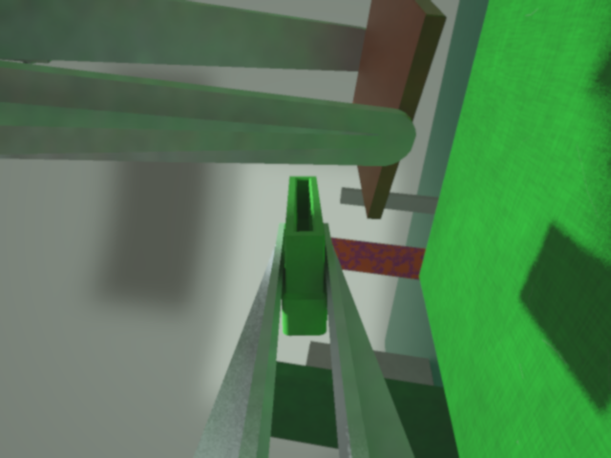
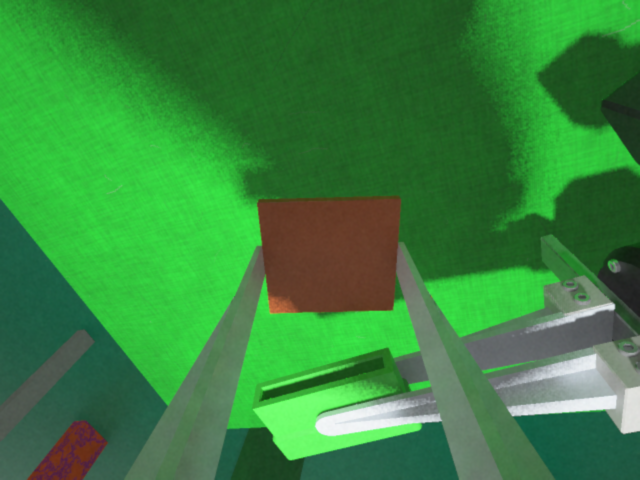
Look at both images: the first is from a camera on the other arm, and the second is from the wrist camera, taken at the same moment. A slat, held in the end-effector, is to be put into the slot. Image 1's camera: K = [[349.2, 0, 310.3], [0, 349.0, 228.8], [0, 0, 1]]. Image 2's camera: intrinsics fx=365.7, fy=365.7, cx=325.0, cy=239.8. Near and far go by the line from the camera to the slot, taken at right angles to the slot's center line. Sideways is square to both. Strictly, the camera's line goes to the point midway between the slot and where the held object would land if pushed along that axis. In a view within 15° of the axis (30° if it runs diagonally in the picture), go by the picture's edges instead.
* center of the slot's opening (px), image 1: (303, 199)
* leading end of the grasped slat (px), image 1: (362, 164)
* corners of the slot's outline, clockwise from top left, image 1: (296, 178), (309, 178), (313, 230), (295, 230)
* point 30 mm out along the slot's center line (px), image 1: (303, 114)
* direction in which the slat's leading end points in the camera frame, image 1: [-0.09, 0.69, 0.71]
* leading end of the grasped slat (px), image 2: (331, 309)
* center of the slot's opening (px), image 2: (320, 378)
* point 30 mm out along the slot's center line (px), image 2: (288, 326)
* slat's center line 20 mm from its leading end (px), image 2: (330, 268)
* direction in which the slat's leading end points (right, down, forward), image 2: [0.03, 0.89, 0.45]
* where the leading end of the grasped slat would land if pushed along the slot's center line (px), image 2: (345, 336)
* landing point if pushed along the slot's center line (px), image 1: (358, 211)
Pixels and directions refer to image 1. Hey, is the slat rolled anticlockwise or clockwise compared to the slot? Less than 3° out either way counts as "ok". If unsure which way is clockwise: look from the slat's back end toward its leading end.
ok
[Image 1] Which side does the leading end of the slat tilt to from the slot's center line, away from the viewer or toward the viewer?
away
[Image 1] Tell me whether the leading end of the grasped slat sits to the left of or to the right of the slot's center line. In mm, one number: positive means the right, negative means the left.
19.5
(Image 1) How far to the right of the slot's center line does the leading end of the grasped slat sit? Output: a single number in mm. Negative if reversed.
19.5
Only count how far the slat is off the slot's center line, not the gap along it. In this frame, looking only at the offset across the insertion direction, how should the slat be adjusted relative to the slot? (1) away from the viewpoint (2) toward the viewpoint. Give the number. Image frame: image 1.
1
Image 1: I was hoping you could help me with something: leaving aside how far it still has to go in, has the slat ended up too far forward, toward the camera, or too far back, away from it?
forward
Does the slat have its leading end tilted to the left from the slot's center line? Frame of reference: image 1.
yes
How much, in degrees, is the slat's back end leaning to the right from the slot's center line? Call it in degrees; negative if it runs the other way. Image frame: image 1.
6
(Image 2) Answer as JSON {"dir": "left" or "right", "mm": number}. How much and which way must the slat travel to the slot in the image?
{"dir": "left", "mm": 17.5}
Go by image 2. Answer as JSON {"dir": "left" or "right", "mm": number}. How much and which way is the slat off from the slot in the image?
{"dir": "right", "mm": 17.5}
